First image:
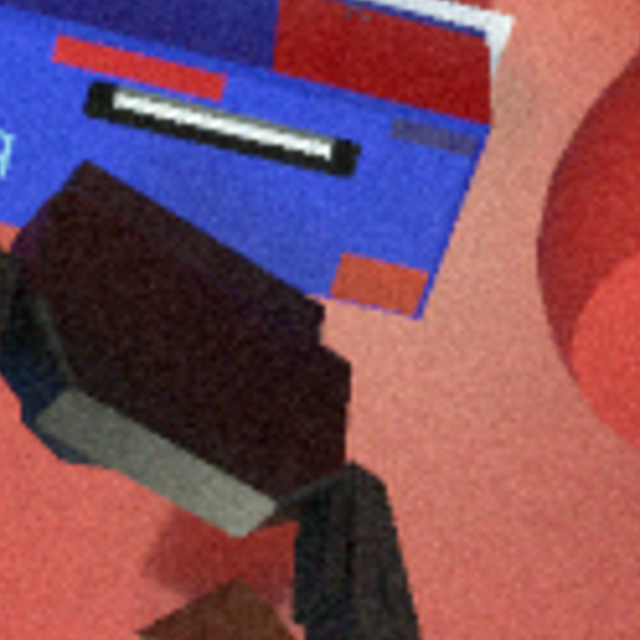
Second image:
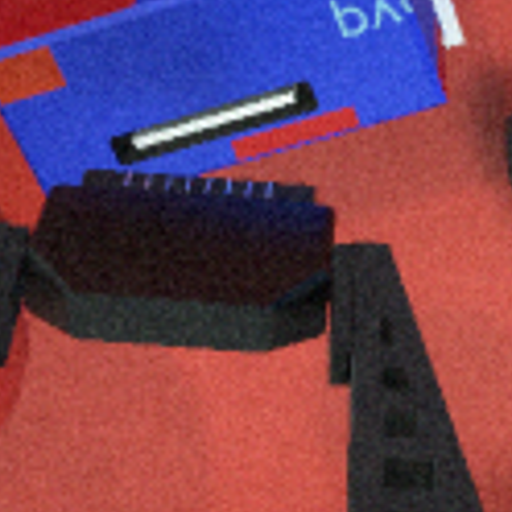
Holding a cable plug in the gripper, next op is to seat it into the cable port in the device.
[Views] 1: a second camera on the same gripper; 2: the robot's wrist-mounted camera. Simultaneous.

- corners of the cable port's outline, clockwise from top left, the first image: [90, 77], [363, 144], [351, 180], [81, 116]
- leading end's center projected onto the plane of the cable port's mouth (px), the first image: [212, 139]
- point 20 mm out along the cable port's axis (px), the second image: [198, 209]
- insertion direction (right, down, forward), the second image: [0.02, -0.57, 0.82]
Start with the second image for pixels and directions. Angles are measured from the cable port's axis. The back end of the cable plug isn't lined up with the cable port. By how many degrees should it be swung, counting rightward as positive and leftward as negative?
+2°
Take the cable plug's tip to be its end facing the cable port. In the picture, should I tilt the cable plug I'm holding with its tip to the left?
Yes
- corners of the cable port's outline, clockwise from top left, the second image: [106, 138], [308, 78], [320, 108], [121, 167]
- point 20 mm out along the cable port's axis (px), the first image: [206, 245]
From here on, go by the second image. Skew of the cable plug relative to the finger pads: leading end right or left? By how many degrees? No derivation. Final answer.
right, 2°
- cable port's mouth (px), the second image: [213, 124]
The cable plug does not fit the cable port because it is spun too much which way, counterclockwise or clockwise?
clockwise
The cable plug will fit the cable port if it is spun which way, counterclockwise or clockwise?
counterclockwise
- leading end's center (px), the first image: [197, 246]
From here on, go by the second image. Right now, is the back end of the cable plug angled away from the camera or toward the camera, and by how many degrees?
Toward the camera, 4 degrees
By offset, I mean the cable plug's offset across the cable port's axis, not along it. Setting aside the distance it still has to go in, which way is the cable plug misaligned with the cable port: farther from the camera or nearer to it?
Nearer
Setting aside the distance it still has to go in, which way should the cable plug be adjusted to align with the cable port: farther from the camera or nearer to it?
Farther
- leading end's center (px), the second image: [200, 191]
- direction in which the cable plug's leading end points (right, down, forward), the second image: [0.04, -0.50, 0.86]
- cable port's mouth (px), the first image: [223, 130]
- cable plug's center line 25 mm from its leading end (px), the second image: [173, 303]
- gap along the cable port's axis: 19 mm
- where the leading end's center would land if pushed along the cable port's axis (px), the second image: [214, 113]
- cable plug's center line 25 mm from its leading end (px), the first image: [163, 432]
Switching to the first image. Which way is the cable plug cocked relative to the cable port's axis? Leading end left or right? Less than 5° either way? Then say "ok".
ok
